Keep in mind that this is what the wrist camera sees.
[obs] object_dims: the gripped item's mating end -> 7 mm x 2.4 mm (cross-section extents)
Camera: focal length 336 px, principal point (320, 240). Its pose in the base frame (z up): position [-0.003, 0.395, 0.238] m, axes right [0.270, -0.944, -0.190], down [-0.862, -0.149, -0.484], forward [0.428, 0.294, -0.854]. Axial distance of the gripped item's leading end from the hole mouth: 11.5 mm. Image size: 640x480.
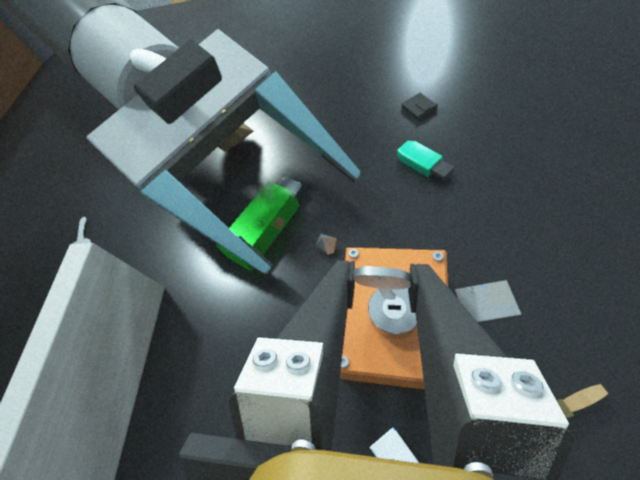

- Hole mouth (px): (394, 307)
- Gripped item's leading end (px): (390, 297)
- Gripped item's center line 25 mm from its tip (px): (385, 287)
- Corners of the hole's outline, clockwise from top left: (387, 304), (401, 305), (401, 310), (387, 309)
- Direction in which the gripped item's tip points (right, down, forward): [0.28, 0.36, 0.89]
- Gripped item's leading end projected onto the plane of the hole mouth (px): (390, 304)
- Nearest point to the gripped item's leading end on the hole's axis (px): (394, 300)
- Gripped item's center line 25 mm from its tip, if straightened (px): (390, 280)
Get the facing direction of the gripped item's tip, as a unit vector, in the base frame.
[0.15, -0.05, -0.99]
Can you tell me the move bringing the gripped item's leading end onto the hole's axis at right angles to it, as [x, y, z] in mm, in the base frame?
[-1.3, -2.3, 0.0]
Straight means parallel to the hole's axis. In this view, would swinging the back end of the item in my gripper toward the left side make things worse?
Yes
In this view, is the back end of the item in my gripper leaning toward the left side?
Yes
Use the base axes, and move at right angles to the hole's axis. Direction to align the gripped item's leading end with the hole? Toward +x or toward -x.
-x
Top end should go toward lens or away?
away
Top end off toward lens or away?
toward
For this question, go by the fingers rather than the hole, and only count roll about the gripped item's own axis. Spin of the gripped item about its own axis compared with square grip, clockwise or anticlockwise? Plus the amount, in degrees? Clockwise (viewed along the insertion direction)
Clockwise, 3°
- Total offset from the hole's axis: 2.6 mm
